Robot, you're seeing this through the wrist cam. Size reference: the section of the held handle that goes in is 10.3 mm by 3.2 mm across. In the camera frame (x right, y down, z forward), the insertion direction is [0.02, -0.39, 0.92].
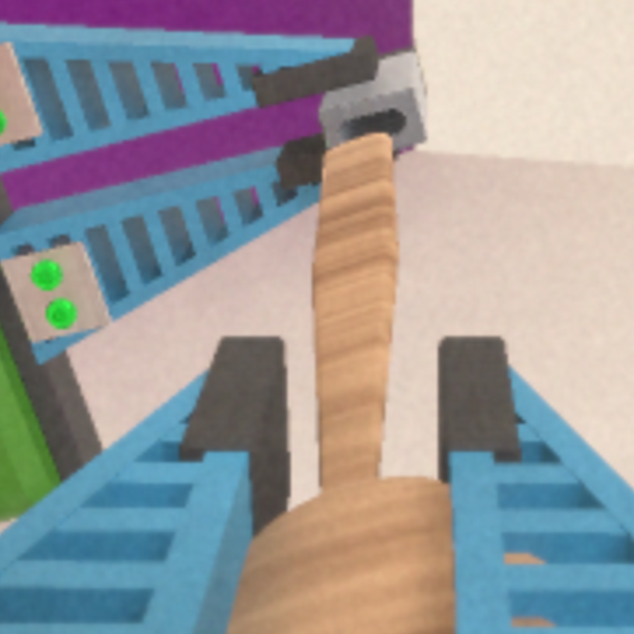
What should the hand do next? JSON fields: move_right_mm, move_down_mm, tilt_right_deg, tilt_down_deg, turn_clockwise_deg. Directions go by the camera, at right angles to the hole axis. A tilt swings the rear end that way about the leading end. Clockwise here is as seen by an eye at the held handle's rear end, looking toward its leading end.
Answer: {"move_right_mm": 1.1, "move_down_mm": 3.6, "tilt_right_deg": -2, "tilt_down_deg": -1, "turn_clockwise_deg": 4}
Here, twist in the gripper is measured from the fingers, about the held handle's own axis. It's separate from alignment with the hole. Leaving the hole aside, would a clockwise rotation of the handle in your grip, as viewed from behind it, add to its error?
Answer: No
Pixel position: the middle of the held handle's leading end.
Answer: (358, 144)
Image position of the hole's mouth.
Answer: (372, 127)
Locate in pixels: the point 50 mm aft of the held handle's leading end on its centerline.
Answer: (355, 256)
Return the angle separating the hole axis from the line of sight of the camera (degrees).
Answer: 13 degrees
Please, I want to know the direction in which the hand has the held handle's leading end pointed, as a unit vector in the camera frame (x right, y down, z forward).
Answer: [-0.02, -0.41, 0.91]
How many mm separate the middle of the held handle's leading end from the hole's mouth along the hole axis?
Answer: Hard to tell from nearly end-on: roughly 13 to 37 mm. A side view would settle it.
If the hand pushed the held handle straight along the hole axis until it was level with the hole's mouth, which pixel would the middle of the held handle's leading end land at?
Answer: (365, 106)
